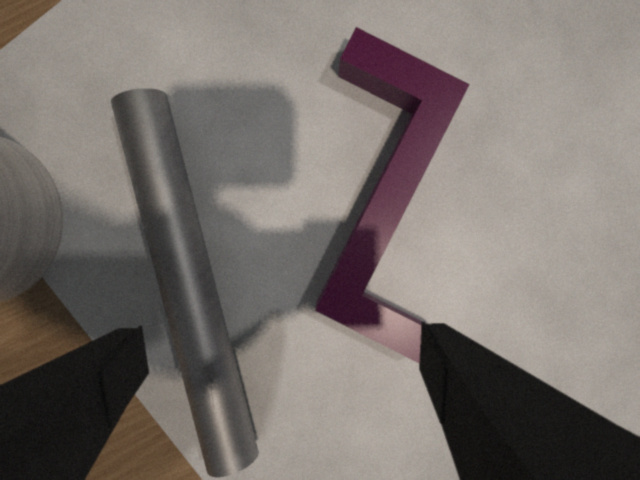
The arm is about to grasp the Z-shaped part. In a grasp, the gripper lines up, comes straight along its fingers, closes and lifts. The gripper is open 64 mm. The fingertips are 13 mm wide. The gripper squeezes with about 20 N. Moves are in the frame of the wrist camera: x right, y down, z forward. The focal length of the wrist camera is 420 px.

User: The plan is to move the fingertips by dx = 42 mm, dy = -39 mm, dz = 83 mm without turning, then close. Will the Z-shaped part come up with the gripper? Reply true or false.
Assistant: true

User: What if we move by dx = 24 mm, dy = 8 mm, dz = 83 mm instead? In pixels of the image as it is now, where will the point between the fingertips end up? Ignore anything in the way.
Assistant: (355, 316)

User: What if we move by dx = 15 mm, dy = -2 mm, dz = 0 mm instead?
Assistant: (344, 340)

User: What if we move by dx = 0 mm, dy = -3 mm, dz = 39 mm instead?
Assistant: (293, 307)

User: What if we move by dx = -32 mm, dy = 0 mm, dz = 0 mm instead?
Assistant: (147, 347)

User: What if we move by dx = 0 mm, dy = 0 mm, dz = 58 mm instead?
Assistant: (296, 307)

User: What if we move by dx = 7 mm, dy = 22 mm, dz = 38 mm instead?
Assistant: (314, 385)

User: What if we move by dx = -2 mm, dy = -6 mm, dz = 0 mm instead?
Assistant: (273, 320)
